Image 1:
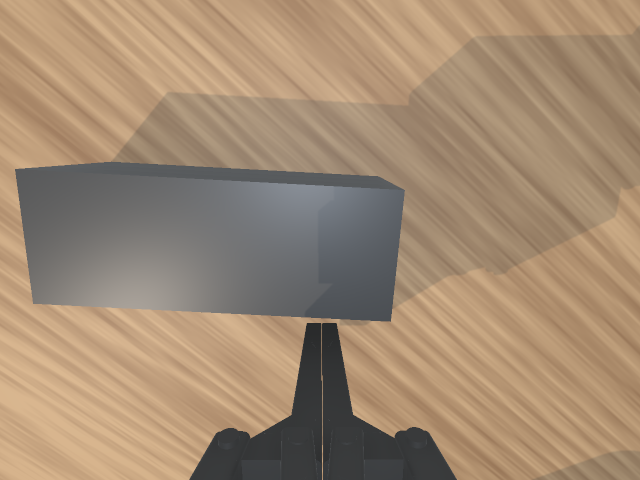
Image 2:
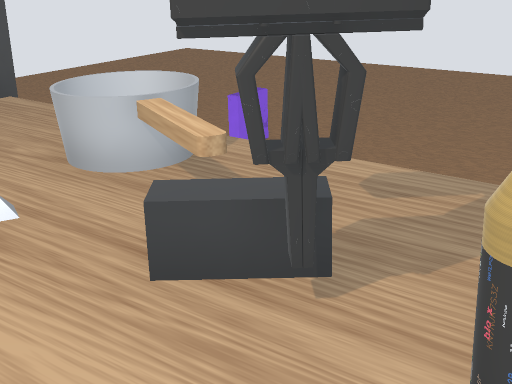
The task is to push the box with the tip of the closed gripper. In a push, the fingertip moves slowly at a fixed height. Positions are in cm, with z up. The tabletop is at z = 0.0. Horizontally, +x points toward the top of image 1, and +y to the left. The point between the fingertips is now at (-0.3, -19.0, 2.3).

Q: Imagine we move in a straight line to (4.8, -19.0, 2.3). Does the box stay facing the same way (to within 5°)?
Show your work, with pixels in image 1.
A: The push goes from (321, 349) to (321, 216).
In image 1, it goes mostly up.
The center of mass is at (231, 230).
The push's line passes right of the center of mass.
Pushing up, right of the center of mass, turns it counterclockwise.
Answer: No.

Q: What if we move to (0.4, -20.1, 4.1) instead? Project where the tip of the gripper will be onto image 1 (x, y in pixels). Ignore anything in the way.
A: (357, 358)
